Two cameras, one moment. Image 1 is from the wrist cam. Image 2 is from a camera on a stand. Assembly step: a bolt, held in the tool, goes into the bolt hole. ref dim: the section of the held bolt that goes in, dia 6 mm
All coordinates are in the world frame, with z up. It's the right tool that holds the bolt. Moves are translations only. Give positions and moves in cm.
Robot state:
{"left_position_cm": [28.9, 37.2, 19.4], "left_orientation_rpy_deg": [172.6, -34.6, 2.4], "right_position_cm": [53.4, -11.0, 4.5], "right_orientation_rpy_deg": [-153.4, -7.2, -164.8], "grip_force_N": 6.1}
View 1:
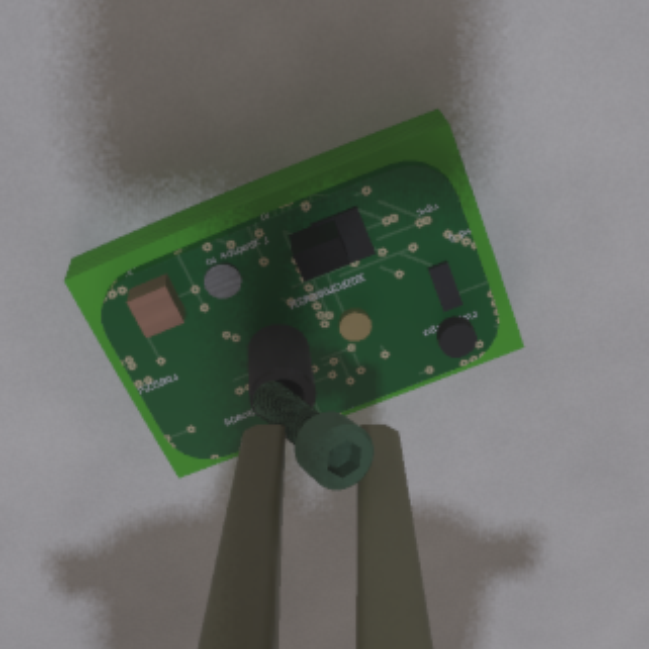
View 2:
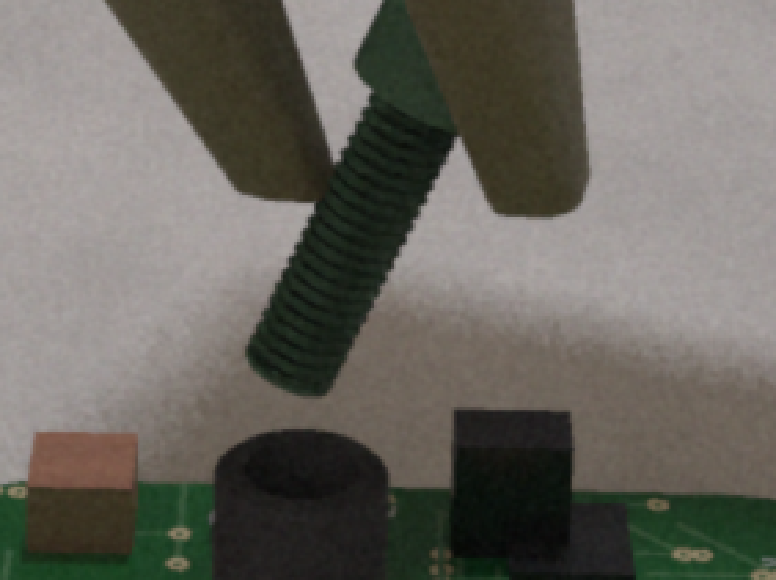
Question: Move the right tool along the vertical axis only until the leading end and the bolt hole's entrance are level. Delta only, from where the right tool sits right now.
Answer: [0.0, 0.0, -0.5]
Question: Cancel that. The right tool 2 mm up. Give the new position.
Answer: [53.4, -11.0, 4.7]
